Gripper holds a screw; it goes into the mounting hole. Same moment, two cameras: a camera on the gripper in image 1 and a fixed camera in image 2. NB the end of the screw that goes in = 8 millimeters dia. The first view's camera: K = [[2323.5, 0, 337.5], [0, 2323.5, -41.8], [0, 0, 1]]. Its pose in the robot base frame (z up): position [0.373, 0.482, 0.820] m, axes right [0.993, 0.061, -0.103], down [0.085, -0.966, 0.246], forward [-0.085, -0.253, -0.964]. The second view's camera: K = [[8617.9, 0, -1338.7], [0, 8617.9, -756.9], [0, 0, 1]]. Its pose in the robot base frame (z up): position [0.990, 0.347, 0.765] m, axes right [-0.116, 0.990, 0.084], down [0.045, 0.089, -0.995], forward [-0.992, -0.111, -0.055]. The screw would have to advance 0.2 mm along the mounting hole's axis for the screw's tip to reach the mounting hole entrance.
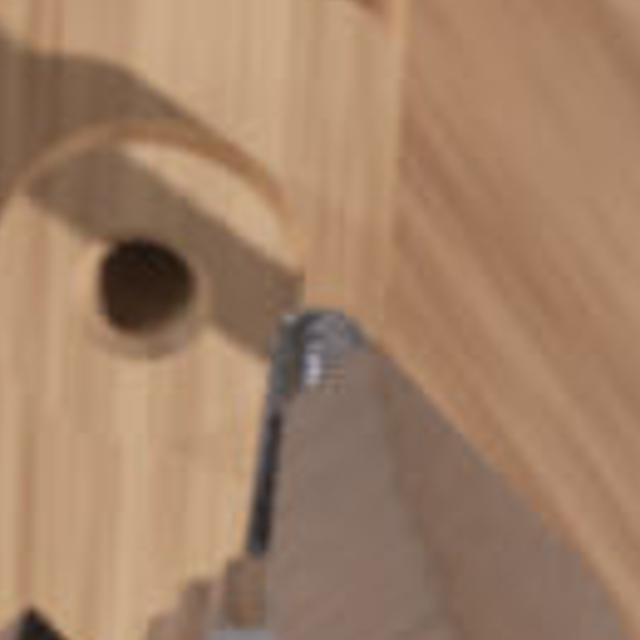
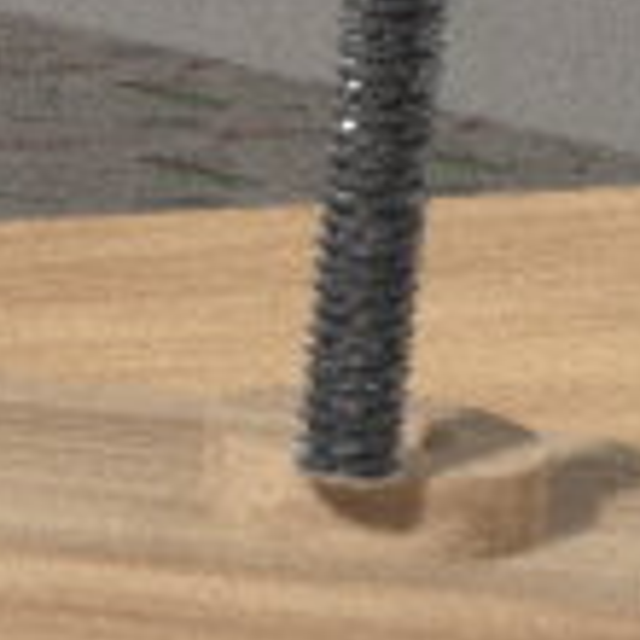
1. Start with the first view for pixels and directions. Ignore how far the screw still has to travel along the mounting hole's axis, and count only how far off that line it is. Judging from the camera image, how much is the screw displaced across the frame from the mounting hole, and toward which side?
15 mm toward the right
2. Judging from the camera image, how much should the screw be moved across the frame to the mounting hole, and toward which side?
15 mm toward the left
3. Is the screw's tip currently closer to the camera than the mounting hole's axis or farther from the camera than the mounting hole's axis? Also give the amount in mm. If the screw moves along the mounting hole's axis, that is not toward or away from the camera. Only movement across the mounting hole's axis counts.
Farther, 2 mm
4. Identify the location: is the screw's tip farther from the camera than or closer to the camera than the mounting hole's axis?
Farther
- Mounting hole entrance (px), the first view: [140, 296]
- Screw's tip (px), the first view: [320, 349]
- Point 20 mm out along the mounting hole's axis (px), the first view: [109, 408]
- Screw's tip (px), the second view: [346, 473]
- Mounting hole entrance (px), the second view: [379, 430]
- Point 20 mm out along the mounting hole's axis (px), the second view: [406, 167]
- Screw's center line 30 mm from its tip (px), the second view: [388, 70]
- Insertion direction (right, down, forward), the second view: [-0.07, 0.99, 0.13]
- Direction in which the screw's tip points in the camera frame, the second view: [-0.07, 0.99, 0.13]
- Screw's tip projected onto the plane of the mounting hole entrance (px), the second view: [346, 475]
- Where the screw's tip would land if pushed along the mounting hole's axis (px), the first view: [320, 349]
